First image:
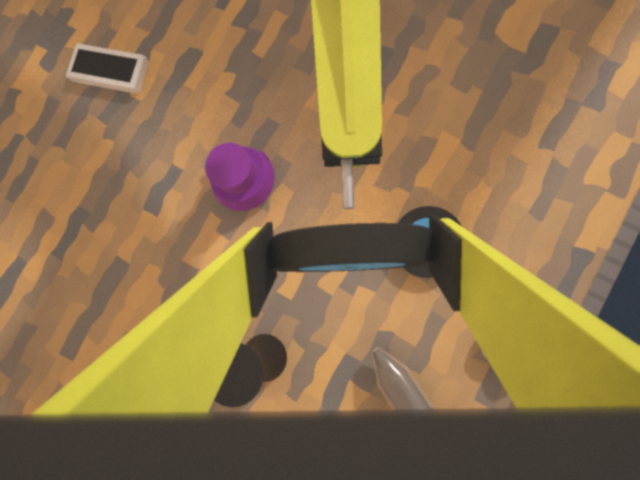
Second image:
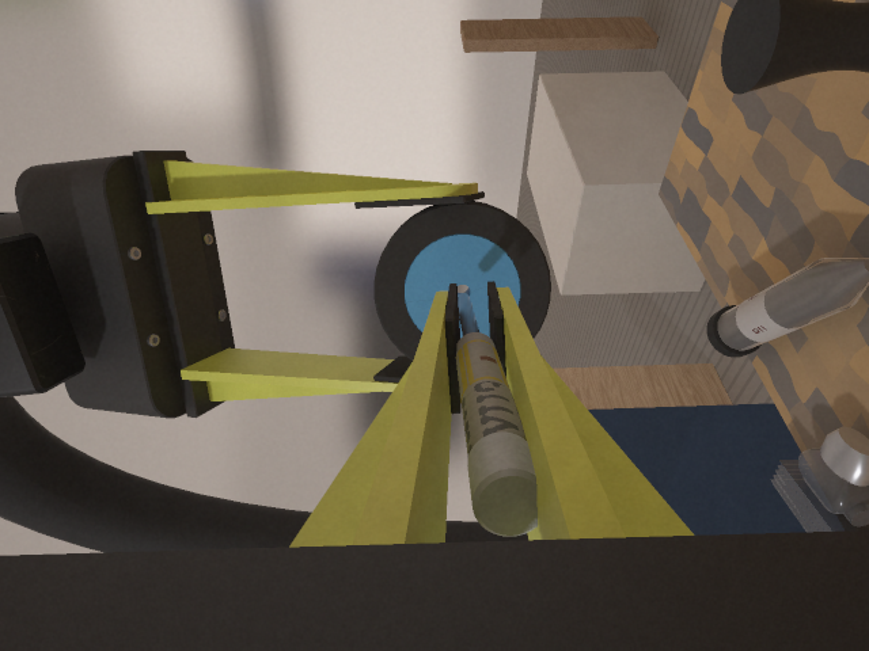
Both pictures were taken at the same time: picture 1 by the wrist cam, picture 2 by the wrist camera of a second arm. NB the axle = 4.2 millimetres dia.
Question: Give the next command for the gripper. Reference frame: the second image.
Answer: It's lined up and straight, so push it straight on.
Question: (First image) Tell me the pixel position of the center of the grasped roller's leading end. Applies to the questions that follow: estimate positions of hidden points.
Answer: [350, 235]
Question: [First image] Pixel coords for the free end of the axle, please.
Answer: [348, 208]
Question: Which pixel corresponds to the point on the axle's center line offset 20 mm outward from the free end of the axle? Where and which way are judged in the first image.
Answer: [351, 263]
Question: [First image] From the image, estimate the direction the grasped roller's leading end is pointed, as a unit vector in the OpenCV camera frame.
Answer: [-0.04, -0.99, 0.12]
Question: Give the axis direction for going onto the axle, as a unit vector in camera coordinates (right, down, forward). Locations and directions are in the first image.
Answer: [-0.03, -0.99, 0.12]
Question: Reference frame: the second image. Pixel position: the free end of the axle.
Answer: [463, 299]
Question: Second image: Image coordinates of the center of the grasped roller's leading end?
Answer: [462, 292]
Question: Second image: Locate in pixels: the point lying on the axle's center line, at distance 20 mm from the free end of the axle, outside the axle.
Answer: [460, 286]
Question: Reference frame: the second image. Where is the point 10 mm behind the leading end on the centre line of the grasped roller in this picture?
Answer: [461, 286]
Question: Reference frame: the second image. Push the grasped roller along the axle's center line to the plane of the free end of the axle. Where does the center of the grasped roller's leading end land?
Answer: [464, 299]
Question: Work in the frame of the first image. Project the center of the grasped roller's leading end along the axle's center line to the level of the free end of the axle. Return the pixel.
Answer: [348, 208]
